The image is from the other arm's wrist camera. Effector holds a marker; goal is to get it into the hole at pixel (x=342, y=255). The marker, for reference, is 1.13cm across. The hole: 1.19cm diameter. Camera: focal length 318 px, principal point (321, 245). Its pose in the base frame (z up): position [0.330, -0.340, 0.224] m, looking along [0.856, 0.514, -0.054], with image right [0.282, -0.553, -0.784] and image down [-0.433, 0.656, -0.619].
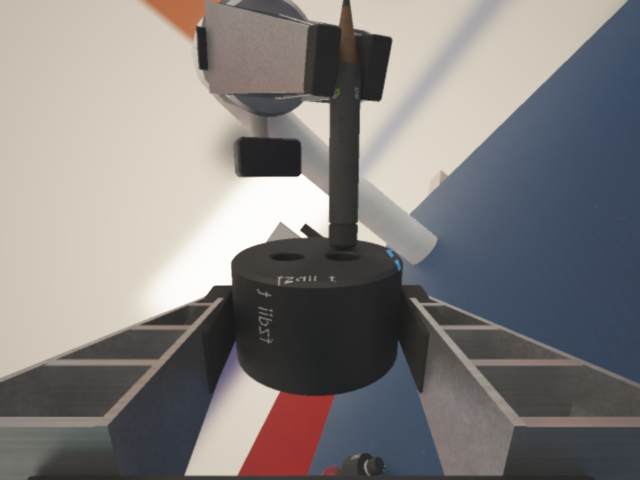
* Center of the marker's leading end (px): (342, 246)
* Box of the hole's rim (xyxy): [326, 251, 359, 260]
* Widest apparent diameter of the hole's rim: 34 px
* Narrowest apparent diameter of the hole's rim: 9 px
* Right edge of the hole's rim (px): (359, 256)
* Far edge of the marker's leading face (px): (342, 244)
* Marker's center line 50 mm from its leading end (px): (344, 112)
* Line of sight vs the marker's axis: 83.0°
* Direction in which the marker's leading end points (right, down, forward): [-0.01, 0.99, 0.12]
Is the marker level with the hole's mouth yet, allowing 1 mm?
Yes
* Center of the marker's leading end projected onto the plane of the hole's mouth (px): (342, 248)
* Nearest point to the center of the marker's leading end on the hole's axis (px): (342, 254)
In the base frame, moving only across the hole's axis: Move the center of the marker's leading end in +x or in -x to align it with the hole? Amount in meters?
-x, 0.0110 m
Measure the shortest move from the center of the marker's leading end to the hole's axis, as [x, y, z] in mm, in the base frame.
[-11.0, -3.6, -0.5]
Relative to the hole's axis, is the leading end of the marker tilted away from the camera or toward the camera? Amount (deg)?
Toward, 6.8°
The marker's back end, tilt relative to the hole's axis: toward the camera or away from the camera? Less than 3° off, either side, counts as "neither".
Away
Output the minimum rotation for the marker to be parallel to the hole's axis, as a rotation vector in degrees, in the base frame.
[2, -4, -5]
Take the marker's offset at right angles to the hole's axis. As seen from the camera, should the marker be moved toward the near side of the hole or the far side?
near
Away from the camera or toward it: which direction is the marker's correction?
Toward the camera.
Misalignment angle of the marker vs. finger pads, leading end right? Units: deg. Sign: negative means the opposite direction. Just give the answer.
-3.0
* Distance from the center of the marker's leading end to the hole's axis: 0.0116 m
